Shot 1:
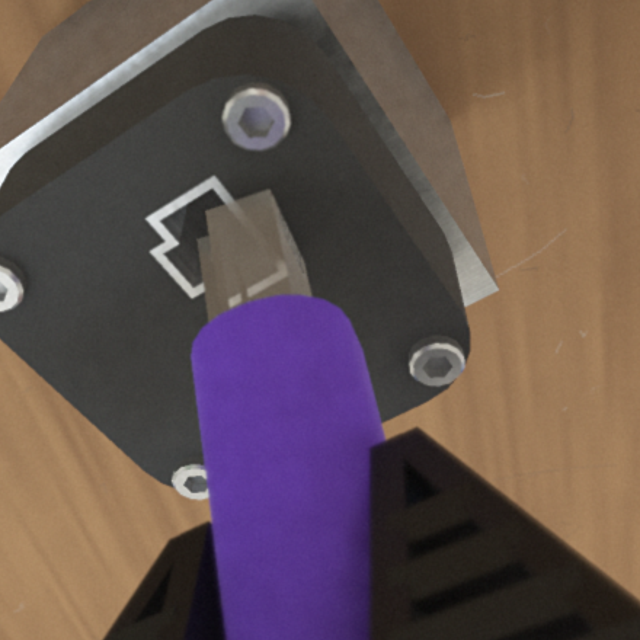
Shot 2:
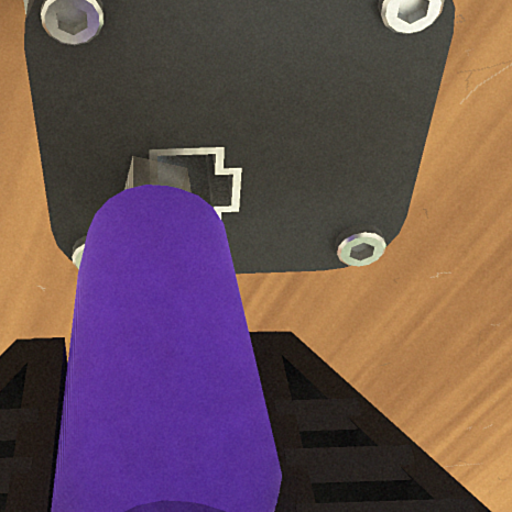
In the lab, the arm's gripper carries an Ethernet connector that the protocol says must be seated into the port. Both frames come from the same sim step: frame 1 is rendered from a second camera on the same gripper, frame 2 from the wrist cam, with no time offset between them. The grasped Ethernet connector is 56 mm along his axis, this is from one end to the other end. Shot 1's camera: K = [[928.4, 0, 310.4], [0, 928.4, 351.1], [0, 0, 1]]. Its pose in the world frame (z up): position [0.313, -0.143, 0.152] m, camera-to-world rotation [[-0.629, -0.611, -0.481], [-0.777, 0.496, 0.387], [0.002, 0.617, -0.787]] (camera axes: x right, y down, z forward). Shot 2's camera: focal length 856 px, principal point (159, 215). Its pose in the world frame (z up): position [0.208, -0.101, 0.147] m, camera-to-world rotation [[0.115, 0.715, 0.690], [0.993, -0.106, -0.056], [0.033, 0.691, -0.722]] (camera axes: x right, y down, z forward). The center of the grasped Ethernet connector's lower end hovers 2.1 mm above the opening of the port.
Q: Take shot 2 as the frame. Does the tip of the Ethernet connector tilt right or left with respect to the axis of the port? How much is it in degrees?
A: left, 1 deg

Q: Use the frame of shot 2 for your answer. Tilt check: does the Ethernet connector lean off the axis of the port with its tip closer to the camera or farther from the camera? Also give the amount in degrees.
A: farther, 19 deg

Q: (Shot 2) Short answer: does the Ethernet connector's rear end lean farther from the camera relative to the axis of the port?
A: no

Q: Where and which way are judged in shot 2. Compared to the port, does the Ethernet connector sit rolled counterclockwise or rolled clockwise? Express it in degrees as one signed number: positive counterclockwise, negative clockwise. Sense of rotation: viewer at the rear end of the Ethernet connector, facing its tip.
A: -16

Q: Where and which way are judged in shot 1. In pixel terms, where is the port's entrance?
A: (220, 246)

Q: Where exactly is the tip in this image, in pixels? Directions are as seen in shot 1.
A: (256, 235)

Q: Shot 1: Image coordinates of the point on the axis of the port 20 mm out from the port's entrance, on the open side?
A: (203, 366)

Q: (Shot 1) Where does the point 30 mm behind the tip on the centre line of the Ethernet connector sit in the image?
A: (307, 499)

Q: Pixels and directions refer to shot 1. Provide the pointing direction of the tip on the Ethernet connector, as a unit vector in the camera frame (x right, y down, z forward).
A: [-0.17, -0.80, 0.58]

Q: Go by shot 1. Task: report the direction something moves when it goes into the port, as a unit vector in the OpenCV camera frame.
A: [0.00, -0.62, 0.79]

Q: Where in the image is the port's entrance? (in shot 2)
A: (186, 191)

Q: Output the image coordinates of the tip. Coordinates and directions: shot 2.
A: (148, 204)

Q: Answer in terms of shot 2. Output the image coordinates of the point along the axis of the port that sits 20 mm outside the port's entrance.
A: (196, 318)

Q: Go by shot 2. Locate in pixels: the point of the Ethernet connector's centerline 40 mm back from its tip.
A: (158, 413)

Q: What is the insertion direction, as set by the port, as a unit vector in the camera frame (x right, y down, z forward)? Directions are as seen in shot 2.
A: [-0.03, -0.69, 0.72]

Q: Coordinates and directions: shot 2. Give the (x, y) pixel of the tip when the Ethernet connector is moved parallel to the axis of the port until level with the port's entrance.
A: (148, 192)

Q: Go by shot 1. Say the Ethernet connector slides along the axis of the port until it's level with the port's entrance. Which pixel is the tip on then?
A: (257, 225)
